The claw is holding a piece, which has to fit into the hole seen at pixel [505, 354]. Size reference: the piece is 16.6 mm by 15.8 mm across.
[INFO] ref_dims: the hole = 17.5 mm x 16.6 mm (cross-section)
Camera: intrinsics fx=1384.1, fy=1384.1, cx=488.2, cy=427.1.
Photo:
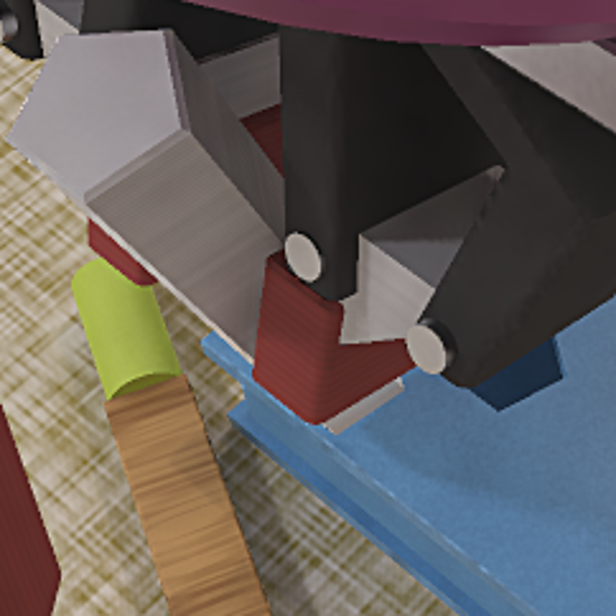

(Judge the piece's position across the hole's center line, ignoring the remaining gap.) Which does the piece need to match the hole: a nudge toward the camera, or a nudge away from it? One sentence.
It needs a nudge away from the camera.
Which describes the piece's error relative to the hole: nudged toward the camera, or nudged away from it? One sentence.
It's nudged toward the camera.
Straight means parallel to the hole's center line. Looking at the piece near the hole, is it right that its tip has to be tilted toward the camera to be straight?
Yes
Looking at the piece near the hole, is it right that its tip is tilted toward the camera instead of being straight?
No
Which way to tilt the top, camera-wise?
Away from the camera.
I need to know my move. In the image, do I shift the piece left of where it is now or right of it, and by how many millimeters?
Right of it, 21.3 mm
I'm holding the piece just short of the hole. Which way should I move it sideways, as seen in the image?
Right.
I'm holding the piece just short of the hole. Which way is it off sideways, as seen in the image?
Left.
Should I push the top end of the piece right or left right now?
Right
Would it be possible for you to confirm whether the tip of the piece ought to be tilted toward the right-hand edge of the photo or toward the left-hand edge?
It ought to be tilted toward the left-hand edge.
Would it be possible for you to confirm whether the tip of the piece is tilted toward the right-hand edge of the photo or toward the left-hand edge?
It is tilted toward the right-hand edge.
